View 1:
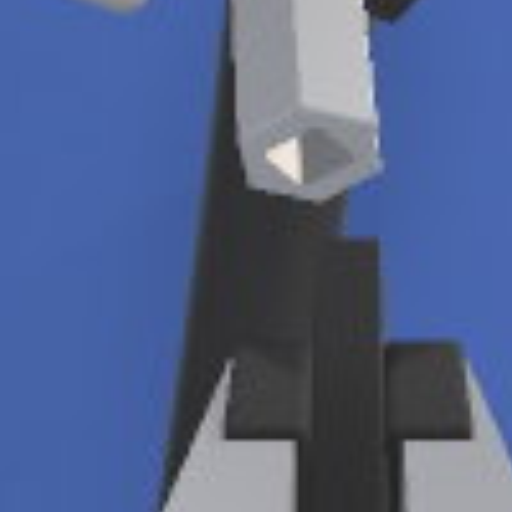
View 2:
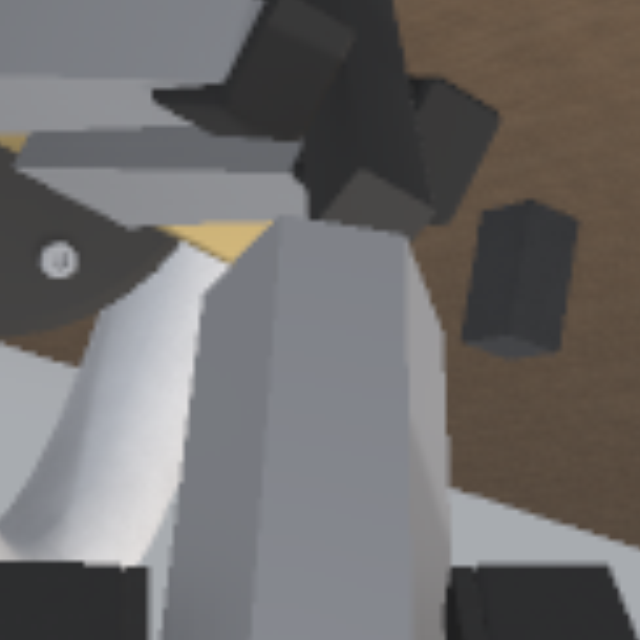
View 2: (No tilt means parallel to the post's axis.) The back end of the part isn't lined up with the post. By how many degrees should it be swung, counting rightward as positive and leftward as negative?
+4°
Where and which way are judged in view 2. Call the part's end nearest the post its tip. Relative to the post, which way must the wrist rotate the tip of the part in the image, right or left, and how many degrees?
Left, 4 degrees
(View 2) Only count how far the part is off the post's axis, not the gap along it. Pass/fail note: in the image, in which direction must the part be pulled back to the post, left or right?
Right
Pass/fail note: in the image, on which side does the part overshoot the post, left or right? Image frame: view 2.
Left
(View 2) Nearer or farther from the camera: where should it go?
farther
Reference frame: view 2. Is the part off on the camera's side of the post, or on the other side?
the camera's side
